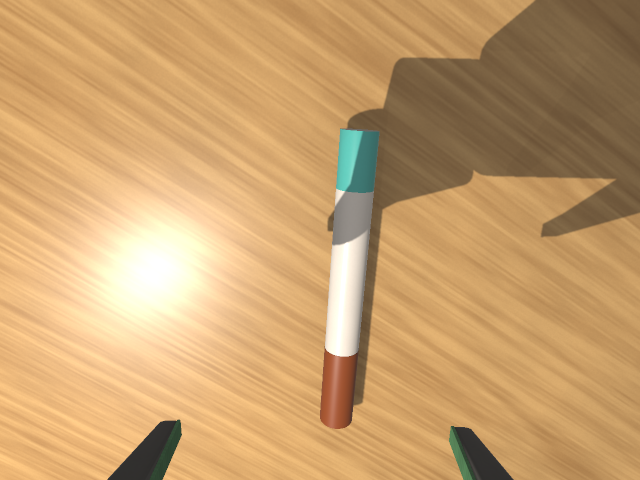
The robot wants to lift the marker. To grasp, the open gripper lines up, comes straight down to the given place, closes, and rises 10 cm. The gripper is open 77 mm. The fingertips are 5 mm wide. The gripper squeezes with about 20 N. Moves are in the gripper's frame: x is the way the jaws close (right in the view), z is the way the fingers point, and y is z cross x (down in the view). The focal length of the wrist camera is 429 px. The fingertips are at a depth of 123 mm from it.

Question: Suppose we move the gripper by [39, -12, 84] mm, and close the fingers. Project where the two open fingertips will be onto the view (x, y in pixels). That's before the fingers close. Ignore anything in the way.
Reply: [319, 279] and [484, 283]

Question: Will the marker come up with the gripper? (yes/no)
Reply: yes
